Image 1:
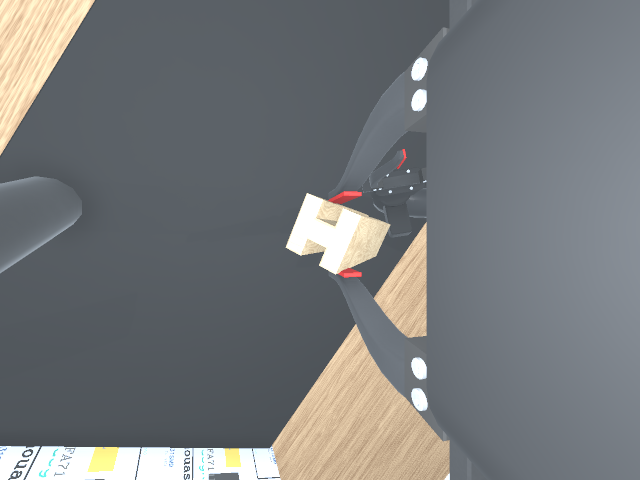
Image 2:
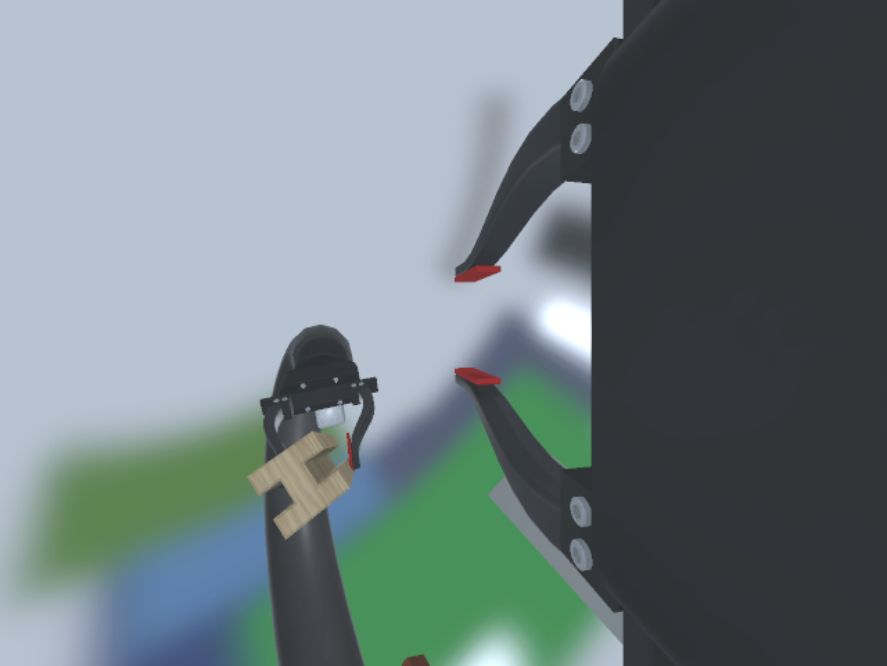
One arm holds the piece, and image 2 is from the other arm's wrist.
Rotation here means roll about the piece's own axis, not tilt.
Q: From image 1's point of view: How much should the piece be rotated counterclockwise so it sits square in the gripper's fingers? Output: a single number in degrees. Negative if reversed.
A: 24
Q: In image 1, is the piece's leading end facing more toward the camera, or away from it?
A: Away
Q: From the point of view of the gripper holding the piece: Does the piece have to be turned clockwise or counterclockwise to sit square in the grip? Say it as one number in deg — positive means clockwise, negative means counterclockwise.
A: -24
